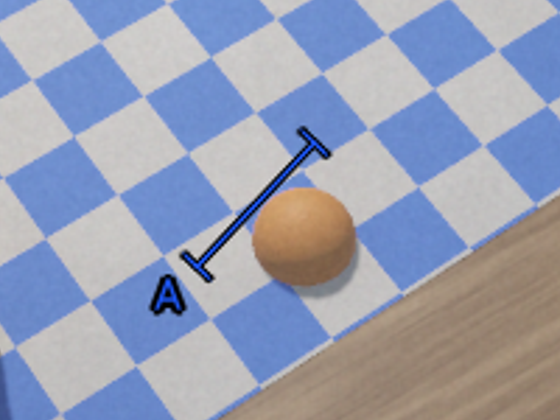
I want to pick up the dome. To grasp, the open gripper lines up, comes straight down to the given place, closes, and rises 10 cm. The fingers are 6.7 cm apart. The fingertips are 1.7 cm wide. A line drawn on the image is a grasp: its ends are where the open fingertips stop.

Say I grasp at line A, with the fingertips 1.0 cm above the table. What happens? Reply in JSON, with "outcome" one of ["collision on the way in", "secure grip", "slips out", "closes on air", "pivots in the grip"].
{"outcome": "slips out"}
